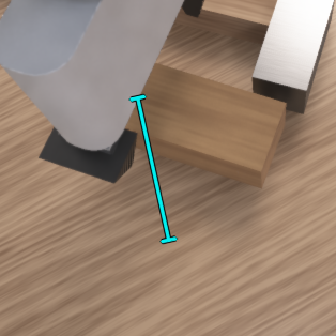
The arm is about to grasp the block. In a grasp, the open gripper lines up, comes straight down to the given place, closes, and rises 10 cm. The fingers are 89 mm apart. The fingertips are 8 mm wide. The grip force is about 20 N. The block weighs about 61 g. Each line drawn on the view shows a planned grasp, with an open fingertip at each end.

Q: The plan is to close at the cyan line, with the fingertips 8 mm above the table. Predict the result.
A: It slips out as the fingers close.
